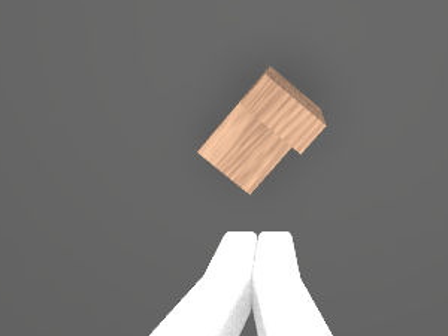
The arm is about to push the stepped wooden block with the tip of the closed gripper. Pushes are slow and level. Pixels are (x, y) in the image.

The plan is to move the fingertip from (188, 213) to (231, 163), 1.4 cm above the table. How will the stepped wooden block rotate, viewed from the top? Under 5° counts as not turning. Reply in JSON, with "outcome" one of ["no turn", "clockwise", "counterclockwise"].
{"outcome": "no turn"}
